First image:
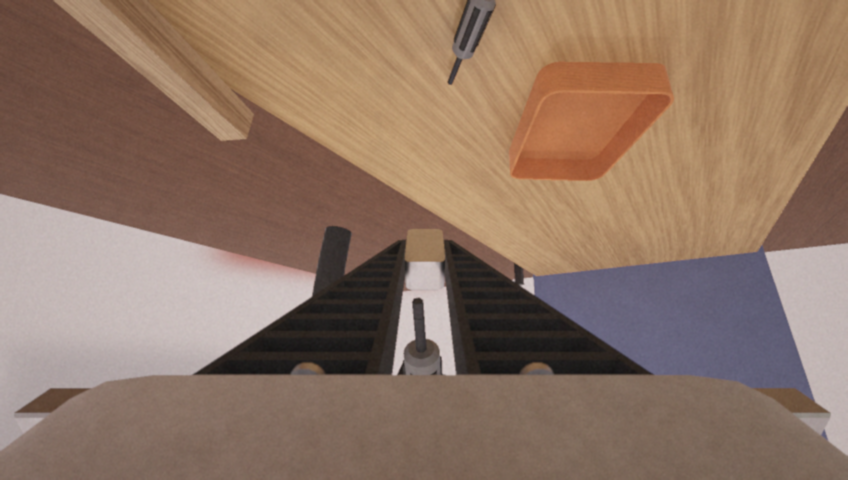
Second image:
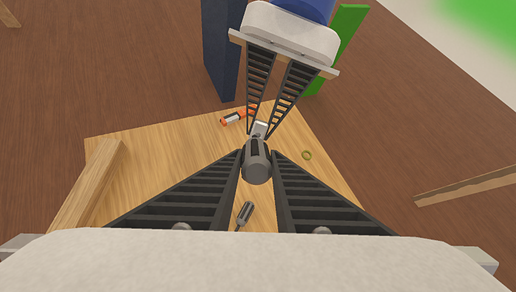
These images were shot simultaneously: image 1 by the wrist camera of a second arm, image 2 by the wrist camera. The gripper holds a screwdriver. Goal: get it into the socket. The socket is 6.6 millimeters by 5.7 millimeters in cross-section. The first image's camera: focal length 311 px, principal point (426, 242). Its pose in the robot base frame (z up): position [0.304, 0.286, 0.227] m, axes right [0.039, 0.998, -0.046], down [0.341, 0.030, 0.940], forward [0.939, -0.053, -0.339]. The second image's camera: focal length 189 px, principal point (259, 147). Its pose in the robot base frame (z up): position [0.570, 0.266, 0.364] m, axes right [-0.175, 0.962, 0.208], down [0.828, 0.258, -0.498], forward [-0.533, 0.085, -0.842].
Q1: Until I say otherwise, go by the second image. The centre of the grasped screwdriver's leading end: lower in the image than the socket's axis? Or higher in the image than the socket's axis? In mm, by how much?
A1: higher, 2.7 mm

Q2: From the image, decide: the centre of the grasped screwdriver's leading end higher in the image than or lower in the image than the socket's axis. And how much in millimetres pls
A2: higher, 2.7 mm

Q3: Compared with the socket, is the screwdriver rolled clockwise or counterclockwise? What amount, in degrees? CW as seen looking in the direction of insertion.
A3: Hard to tell from this view: somewhere between 5.0° counterclockwise and 34.0° counterclockwise. I'd look again from closer, or from another side.

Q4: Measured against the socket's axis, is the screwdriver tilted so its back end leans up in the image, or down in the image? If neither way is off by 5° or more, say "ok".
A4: ok

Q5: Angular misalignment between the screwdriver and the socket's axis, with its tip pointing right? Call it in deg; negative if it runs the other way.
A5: -2.5
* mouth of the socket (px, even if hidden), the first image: (426, 272)
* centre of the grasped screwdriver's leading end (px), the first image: (417, 300)
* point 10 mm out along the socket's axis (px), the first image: (426, 289)
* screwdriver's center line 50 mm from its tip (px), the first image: (422, 368)
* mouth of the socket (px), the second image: (257, 135)
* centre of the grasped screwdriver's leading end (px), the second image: (254, 136)
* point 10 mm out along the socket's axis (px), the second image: (257, 137)
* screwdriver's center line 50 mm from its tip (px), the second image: (255, 154)
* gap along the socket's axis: 15.8 mm
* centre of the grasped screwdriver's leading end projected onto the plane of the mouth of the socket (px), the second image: (254, 133)
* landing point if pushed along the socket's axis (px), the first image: (417, 274)
